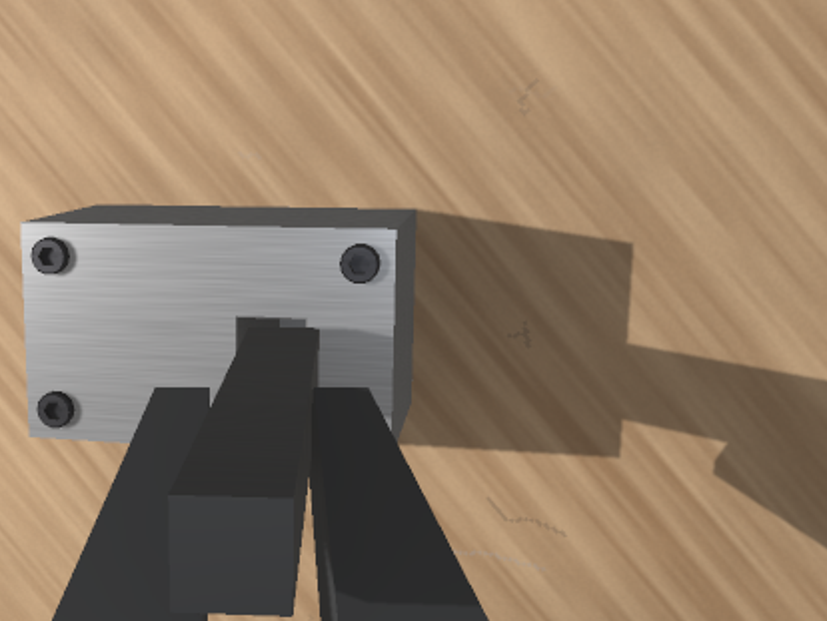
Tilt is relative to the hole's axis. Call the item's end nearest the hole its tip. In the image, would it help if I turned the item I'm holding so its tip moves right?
Yes

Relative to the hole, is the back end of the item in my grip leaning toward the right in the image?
Yes

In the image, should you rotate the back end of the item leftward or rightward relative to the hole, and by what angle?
Leftward, 8°

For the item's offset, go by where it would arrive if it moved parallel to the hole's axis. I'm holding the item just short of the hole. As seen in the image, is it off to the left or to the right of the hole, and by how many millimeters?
To the right, 3.2 mm
